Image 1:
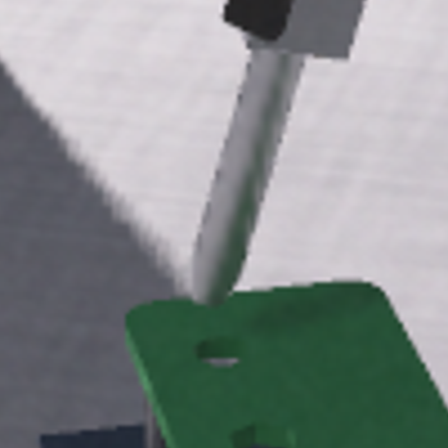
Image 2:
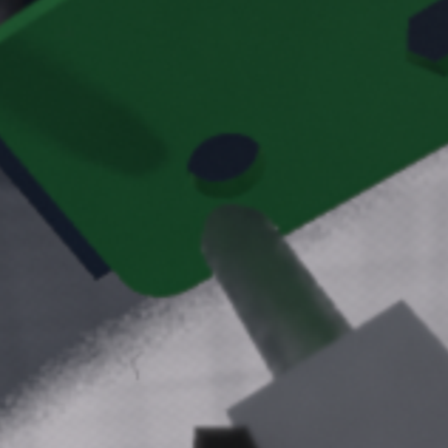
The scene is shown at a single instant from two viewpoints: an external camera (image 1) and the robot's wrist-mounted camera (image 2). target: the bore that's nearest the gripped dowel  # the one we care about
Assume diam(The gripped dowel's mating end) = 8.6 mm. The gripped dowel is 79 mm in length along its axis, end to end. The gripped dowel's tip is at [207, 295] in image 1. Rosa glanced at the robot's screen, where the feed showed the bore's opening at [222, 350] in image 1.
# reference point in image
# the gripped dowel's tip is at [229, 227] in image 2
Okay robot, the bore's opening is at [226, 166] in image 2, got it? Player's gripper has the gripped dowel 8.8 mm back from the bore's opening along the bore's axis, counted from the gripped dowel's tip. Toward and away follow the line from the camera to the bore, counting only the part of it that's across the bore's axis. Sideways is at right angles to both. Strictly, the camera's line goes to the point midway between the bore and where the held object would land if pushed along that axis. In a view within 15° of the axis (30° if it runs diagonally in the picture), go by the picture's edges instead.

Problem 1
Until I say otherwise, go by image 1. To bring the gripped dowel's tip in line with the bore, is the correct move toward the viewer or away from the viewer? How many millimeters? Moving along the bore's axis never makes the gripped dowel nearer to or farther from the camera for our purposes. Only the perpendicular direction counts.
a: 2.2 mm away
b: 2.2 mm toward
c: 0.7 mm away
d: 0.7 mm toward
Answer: b
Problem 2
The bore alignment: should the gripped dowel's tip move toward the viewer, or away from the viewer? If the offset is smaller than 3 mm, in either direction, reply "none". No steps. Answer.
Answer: none
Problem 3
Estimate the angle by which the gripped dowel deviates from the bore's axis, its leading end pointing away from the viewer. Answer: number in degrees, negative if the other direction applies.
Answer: 7
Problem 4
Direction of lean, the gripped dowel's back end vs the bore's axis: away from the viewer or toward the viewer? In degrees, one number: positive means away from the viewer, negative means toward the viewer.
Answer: -7
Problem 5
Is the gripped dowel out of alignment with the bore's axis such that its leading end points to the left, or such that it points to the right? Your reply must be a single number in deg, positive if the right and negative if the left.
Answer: -15
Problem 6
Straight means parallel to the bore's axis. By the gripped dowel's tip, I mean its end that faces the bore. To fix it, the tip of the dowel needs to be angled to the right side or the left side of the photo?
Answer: It needs to be angled to the right side.
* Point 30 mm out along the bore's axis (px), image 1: [219, 182]
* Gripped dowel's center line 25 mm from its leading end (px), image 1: [245, 168]
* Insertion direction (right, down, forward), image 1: [0.03, 0.94, 0.33]
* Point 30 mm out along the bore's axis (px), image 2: [282, 322]
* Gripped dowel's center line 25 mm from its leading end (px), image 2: [282, 307]
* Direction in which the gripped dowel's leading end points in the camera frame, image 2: [-0.01, -0.23, 0.97]
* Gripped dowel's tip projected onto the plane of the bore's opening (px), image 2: [215, 186]
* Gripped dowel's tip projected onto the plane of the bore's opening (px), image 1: [208, 344]
